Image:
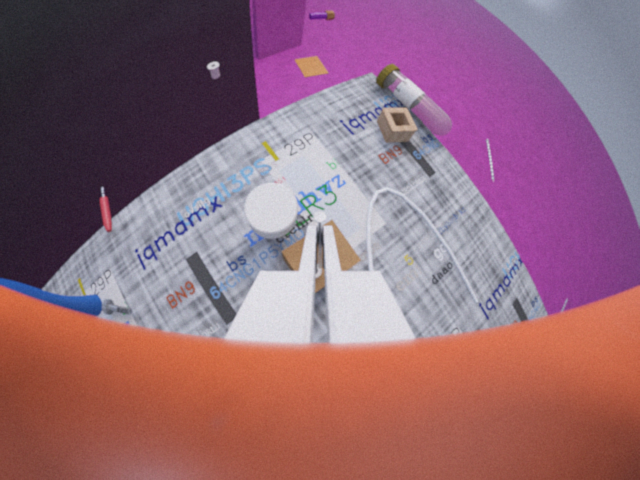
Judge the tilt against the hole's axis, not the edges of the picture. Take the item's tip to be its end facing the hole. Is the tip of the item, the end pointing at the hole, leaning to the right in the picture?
Yes
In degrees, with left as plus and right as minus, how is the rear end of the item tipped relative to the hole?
+7°
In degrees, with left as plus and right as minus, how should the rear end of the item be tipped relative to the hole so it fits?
-7°
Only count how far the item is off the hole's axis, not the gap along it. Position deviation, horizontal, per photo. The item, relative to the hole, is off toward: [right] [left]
Right
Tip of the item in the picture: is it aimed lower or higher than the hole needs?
lower
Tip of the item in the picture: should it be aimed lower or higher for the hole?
higher
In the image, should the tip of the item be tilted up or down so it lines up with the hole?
up
